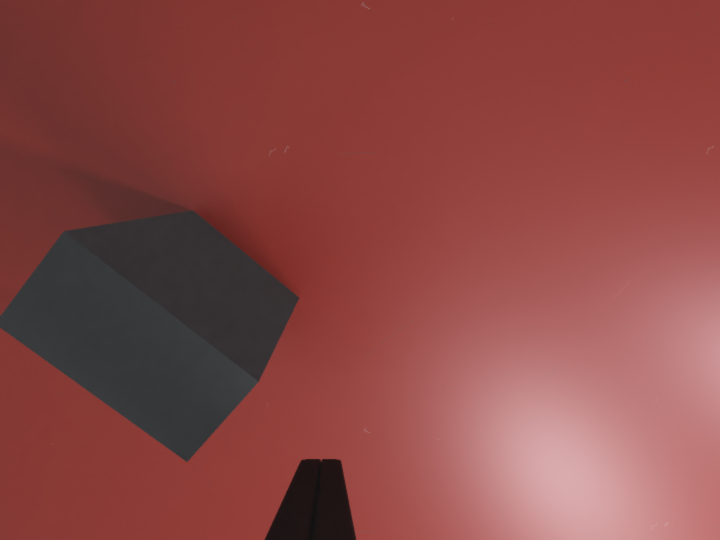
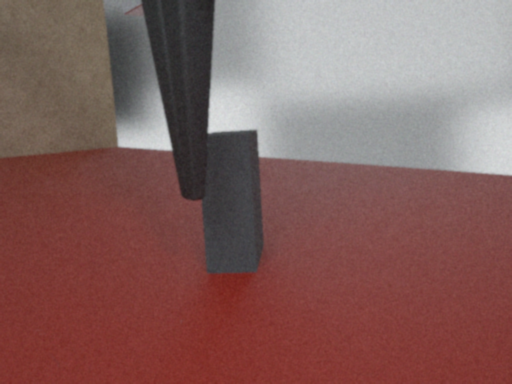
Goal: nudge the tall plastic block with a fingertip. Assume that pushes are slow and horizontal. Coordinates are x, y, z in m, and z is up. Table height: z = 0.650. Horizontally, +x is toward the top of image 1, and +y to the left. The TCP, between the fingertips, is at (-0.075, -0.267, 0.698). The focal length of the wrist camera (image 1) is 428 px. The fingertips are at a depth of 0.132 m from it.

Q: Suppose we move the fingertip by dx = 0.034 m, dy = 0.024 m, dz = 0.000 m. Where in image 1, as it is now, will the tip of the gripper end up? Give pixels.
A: (235, 363)

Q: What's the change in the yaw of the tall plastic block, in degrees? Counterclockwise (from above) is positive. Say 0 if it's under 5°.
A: 0

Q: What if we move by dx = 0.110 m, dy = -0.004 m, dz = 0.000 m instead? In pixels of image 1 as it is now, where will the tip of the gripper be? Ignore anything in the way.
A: (330, 86)

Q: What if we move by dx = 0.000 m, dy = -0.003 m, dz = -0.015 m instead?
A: (332, 436)

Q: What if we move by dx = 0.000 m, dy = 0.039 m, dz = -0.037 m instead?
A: (228, 405)
